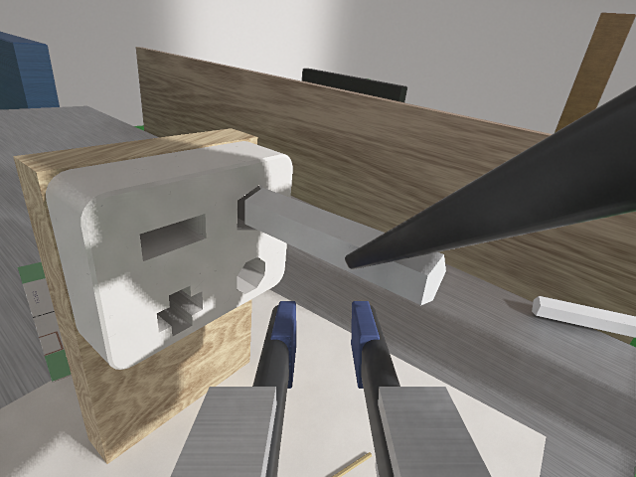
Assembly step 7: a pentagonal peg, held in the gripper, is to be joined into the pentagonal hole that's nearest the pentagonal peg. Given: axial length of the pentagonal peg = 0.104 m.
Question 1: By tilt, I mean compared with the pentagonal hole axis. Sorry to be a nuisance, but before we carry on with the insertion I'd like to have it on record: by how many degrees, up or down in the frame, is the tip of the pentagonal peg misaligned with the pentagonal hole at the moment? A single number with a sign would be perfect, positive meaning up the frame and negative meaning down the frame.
-2°

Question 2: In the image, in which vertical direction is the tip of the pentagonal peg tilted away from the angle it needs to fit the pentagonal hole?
Down

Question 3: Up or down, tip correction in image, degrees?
Up 2°

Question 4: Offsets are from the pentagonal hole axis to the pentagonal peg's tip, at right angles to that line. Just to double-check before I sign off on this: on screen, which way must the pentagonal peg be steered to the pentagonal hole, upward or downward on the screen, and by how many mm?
Downward, 1.9 mm

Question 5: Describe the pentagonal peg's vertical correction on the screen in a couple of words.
Move it down

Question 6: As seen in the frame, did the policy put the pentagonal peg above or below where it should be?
Above

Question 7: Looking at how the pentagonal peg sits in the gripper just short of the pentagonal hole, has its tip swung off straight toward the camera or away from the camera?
Its tip has swung 2° away from the camera.
